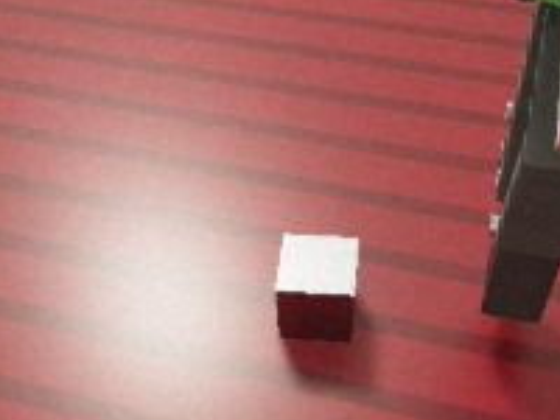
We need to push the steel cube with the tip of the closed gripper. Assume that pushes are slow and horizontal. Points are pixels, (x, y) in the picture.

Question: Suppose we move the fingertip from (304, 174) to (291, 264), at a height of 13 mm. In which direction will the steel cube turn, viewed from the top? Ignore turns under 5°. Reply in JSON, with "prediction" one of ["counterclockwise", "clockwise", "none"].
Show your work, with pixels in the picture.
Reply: In the picture, it goes mostly down.
The center of mass is at (318, 288). Projected to the push's height, it's at (318, 280).
The push's line passes left of the center of mass.
Pushing down, left of the center of mass, turns it counterclockwise.
Answer: {"prediction": "counterclockwise"}
